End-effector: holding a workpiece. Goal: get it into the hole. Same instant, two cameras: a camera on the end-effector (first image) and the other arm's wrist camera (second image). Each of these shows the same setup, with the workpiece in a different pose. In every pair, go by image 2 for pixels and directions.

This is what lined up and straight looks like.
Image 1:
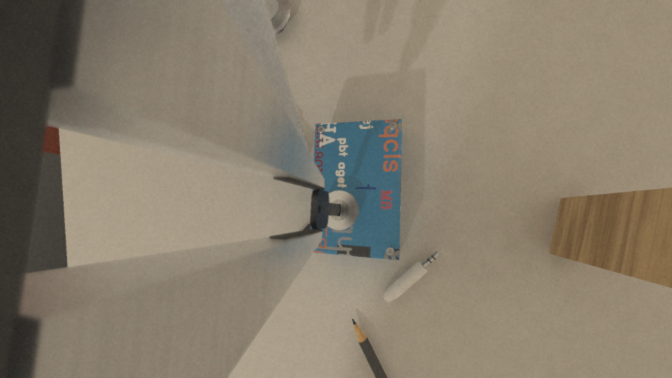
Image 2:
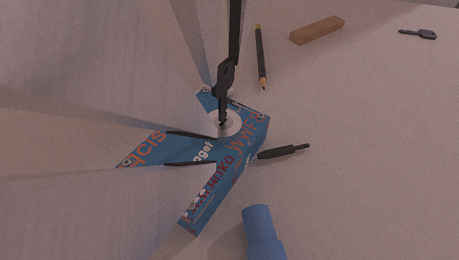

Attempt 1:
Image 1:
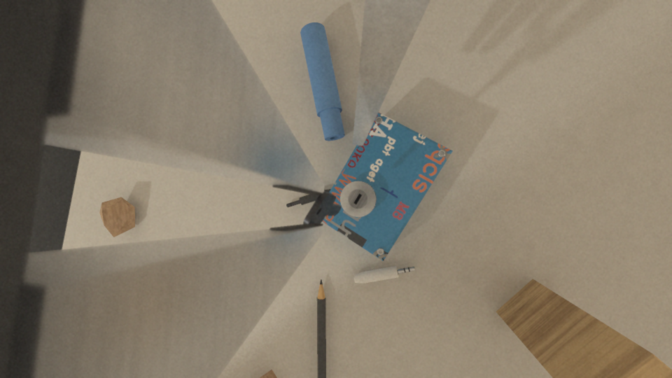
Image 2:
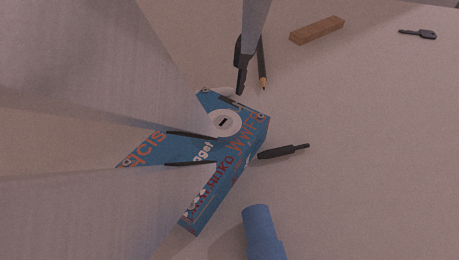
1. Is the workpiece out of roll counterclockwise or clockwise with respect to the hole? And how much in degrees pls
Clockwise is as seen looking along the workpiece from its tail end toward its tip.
clockwise, 1°
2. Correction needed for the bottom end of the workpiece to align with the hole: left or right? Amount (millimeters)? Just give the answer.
left, 10.0 mm
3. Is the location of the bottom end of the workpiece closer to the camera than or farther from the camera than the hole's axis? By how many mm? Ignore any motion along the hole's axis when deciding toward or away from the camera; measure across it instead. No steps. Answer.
farther, 6.8 mm
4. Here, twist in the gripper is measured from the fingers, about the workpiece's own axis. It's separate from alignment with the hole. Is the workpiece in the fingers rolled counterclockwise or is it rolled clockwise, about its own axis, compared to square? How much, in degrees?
clockwise, 31°
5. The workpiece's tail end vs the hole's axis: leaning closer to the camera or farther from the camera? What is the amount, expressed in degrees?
closer, 5°
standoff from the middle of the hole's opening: 19.1 mm

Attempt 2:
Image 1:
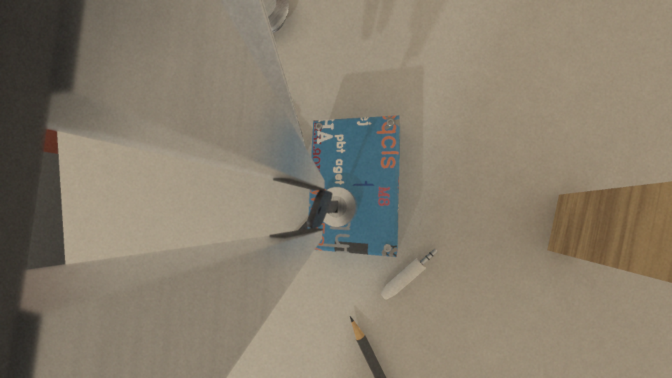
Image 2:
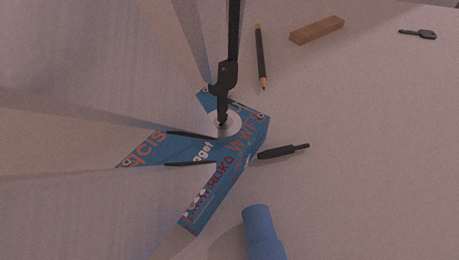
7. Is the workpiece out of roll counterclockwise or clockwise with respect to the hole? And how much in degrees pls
clockwise, 19°
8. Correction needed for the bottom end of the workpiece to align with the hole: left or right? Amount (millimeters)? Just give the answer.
0.0 mm
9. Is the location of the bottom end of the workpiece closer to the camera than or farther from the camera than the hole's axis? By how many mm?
0.0 mm
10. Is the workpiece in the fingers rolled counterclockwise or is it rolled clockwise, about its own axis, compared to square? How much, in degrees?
clockwise, 19°
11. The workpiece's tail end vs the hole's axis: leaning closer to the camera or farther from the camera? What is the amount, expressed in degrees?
farther, 4°
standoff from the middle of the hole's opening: 0.2 mm

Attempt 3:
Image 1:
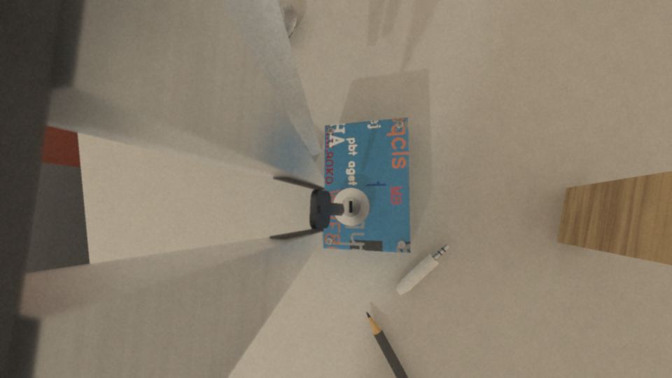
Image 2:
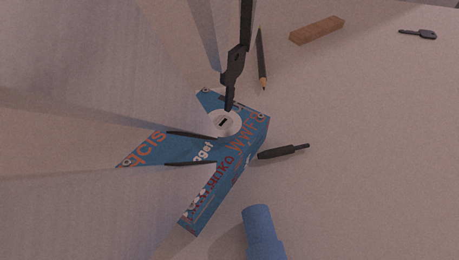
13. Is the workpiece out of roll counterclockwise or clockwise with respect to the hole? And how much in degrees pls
clockwise, 2°
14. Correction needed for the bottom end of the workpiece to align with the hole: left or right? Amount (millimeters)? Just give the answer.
left, 3.5 mm
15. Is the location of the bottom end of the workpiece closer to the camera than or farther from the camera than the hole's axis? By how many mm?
farther, 0.5 mm
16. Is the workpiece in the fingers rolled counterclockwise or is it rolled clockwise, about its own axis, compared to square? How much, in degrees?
0°
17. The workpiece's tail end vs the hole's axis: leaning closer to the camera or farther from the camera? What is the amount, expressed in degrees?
closer, 2°
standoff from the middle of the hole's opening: 10.4 mm
